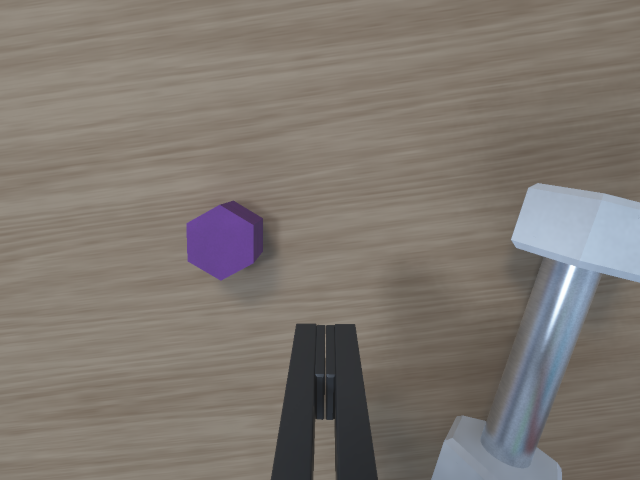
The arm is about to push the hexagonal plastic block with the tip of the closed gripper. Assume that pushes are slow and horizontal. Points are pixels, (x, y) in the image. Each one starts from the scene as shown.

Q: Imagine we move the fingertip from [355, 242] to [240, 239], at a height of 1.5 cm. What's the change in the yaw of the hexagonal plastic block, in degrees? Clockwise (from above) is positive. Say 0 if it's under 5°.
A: 0

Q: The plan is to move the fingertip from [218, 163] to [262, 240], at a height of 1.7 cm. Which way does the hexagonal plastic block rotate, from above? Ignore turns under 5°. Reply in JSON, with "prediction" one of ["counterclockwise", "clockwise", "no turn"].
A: {"prediction": "clockwise"}

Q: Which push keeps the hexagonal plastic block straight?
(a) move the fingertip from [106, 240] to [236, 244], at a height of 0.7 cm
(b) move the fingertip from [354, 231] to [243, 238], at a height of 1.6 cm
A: (b)
